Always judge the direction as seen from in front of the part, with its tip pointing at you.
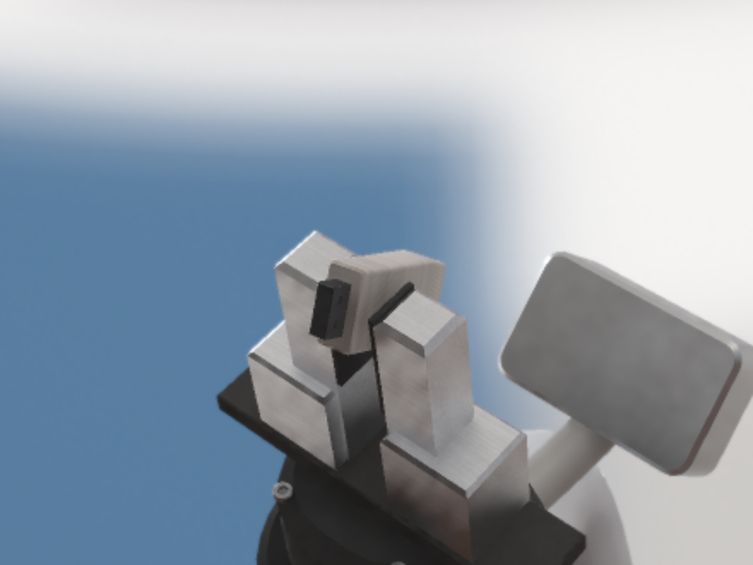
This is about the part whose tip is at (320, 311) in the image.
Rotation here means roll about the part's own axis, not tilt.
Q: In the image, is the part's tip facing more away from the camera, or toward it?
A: Toward
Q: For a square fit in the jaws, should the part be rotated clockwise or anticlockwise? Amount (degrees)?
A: 9.9° clockwise
